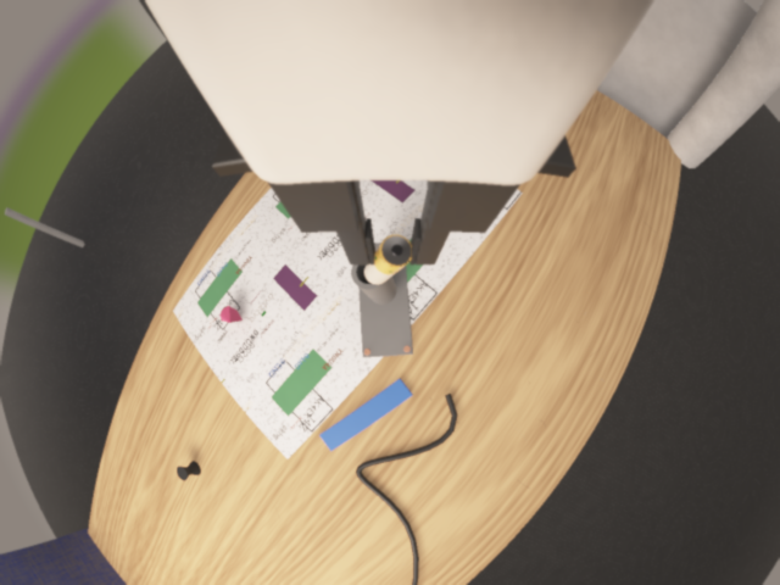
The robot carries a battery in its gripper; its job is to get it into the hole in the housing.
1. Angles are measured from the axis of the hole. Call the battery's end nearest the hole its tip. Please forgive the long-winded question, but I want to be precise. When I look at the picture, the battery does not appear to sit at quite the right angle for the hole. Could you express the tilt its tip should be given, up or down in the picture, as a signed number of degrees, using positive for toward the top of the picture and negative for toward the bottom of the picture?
-5°
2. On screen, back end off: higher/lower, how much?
Lower, 5°
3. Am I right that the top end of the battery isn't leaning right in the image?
No
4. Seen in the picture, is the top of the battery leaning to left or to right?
right
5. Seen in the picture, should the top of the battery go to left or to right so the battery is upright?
left
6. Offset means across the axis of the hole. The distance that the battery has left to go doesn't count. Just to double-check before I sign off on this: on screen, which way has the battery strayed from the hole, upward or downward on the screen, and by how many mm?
Downward, 3 mm
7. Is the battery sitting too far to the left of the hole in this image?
No
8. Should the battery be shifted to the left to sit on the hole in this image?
Yes
